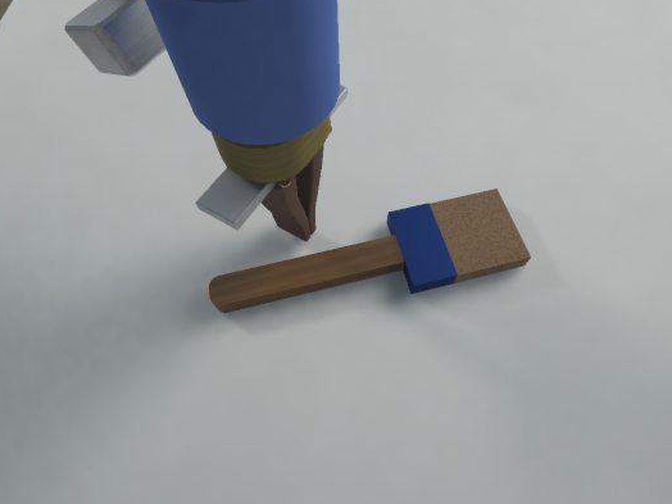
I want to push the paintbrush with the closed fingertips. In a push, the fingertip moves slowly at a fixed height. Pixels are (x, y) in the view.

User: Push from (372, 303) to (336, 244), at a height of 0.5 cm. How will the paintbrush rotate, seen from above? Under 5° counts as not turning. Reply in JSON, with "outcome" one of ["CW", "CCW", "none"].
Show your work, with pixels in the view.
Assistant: In the view, it goes mostly up.
The center of mass is at (399, 252).
The push's line passes left of the center of mass.
Pushing up, left of the center of mass, turns it clockwise.
Answer: {"outcome": "CW"}
